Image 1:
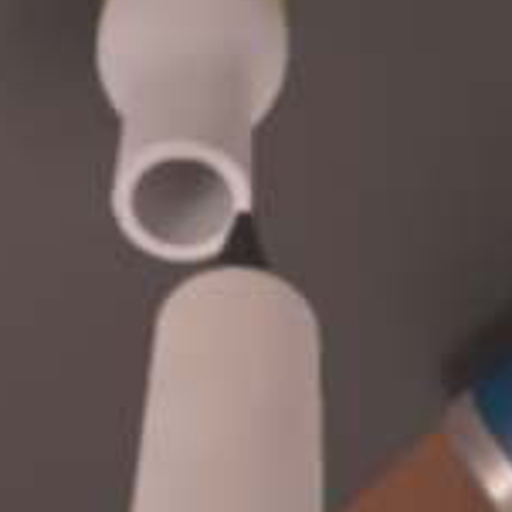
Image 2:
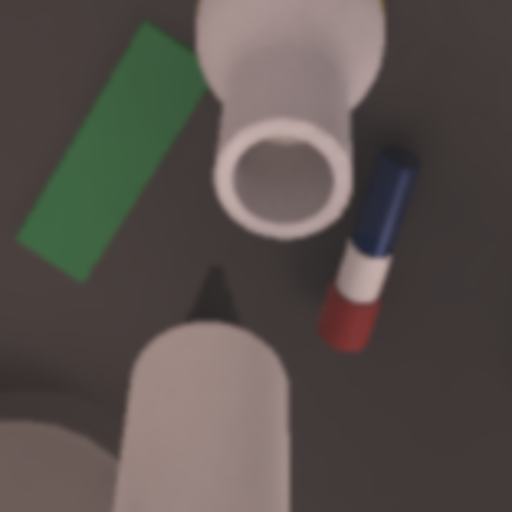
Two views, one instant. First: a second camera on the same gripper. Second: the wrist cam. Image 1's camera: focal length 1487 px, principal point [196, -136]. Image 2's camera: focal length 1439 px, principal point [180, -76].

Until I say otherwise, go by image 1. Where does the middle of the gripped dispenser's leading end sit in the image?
[243, 216]
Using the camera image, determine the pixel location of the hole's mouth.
[182, 202]
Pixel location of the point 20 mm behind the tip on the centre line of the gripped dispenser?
[237, 327]
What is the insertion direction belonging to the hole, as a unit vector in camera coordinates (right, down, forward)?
[0.03, -0.33, 0.94]
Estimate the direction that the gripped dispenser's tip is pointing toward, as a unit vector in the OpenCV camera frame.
[0.06, -0.35, 0.94]
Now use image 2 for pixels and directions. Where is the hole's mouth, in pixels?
[283, 180]
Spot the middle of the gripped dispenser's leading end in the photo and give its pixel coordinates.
[216, 272]
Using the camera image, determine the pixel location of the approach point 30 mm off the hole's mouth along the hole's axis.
[276, 330]
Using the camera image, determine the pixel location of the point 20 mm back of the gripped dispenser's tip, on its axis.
[209, 380]
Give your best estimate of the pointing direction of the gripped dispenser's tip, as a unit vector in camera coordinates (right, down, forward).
[0.06, -0.35, 0.94]
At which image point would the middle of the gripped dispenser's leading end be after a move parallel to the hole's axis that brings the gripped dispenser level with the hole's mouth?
[222, 217]
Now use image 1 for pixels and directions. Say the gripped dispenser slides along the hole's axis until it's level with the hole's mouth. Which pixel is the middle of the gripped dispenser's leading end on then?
[243, 162]
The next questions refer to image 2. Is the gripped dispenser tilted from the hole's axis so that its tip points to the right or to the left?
left
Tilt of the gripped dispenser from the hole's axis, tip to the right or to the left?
left
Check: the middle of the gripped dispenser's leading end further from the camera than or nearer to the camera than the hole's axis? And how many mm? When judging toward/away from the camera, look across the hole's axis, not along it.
6 mm further
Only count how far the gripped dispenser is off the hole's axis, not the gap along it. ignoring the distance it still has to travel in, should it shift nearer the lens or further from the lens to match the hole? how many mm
nearer the lens, 6 mm
